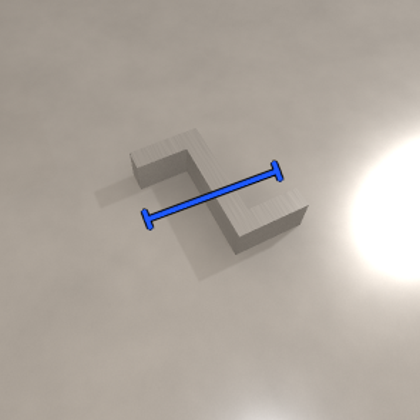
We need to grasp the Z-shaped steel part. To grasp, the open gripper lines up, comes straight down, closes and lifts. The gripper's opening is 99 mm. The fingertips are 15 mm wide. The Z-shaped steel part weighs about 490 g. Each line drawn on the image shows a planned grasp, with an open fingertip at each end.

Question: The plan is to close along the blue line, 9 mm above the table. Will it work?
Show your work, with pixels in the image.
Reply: Open fingertips: [147, 219] and [277, 171]
Way in: clear.
The fingers overlap it by 18 mm from their tips.
Width at the pads: 14 mm
Once gripped, the pads press on it head-on.
Weight: about 490 g
Center of mass: [214, 188], 2 mm horizontally from the middle of where it's gripped
The pads can hold that.
Answer: Yes
